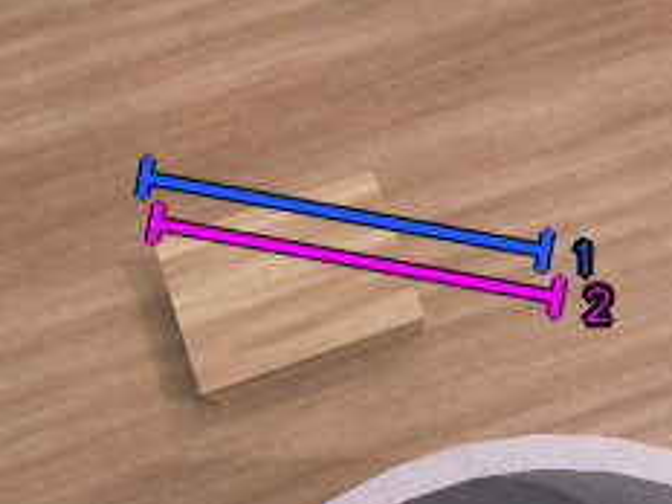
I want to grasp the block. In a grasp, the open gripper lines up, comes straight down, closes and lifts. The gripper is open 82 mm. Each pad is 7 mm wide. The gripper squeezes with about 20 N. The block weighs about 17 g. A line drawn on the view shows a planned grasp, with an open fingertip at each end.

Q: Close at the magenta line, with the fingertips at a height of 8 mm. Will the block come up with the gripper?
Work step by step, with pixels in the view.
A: Open fingertips: [155, 223] and [556, 297]
Way in: clear.
The fingers overlap it by 14 mm from their tips.
They meet a corner or a slope.
That's too steep for friction to hold.
Answer: No.
